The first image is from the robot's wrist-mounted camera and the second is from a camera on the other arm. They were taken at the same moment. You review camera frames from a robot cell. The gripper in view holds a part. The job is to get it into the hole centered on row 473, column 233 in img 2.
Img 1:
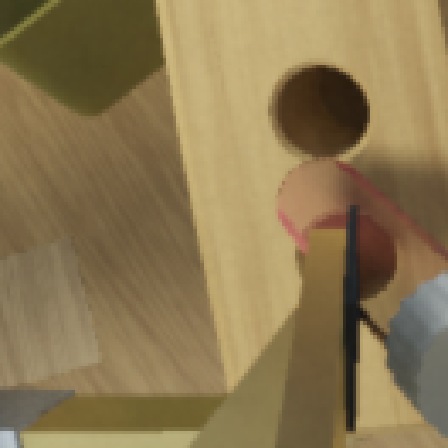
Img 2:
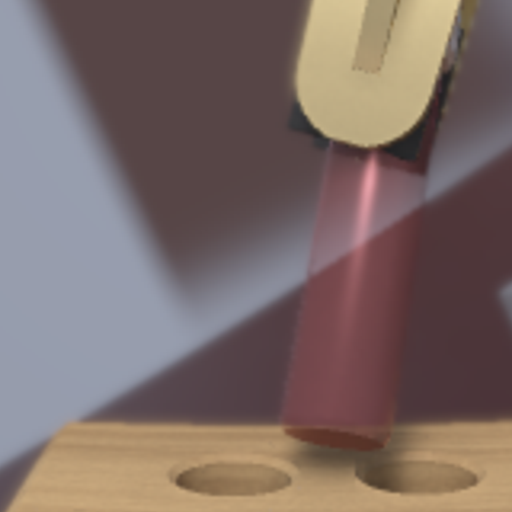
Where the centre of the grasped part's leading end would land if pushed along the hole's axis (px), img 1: (327, 192)
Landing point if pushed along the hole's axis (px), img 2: (333, 477)
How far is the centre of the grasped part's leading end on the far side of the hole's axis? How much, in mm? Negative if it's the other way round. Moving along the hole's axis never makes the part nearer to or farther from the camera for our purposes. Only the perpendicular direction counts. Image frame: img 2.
-1.1
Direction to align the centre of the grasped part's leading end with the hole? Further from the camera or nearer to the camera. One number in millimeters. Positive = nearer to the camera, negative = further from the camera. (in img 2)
-1.1
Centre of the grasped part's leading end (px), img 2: (333, 439)
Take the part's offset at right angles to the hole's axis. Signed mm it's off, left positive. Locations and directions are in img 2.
-10.7 mm
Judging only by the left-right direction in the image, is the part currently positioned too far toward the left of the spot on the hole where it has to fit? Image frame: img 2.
No
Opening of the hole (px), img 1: (321, 112)
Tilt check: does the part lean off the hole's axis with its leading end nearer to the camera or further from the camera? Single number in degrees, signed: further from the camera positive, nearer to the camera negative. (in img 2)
-28.2
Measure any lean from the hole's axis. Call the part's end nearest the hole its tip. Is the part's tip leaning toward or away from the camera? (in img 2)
It's leaning toward the camera.
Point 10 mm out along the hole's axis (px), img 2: (232, 386)
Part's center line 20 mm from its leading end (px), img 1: (368, 249)
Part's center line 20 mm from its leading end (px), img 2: (362, 266)
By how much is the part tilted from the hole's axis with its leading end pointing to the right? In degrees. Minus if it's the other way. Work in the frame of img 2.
-10.0
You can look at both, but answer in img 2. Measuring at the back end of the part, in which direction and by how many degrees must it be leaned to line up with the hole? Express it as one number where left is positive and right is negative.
+10.0°
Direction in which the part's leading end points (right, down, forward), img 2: [-0.17, 0.85, -0.50]
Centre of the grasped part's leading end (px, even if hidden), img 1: (320, 199)
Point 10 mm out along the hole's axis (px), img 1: (302, 124)
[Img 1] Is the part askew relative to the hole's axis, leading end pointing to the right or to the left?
Left
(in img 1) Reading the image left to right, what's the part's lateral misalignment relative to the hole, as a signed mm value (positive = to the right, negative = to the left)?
+0.9 mm
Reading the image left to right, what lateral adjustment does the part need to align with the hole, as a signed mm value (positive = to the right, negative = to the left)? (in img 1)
-0.9 mm
